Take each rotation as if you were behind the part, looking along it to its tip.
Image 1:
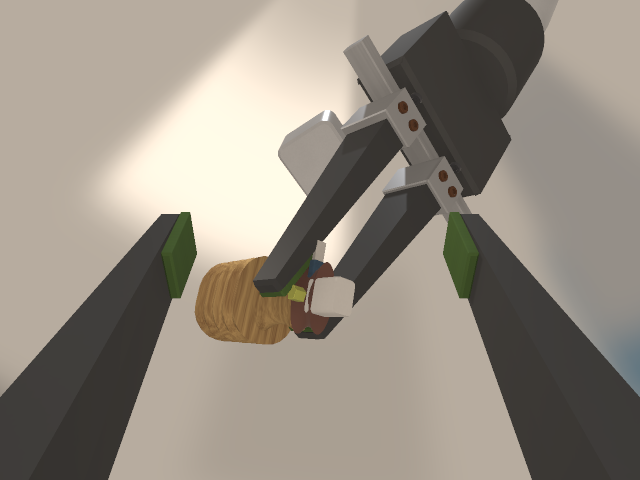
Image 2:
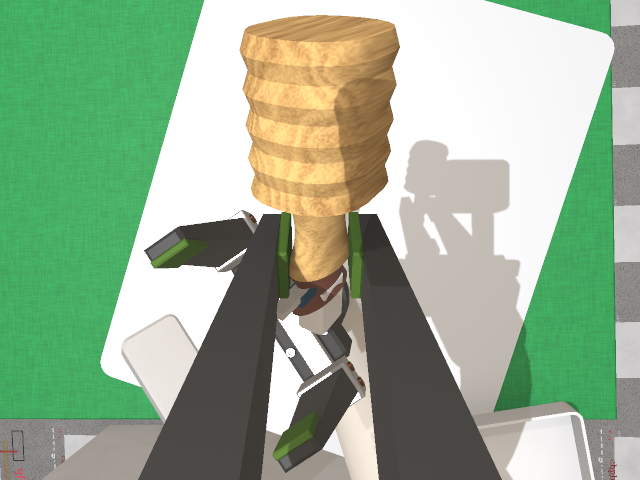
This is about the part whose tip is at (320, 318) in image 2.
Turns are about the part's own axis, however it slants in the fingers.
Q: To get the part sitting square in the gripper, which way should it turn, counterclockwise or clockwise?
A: counterclockwise
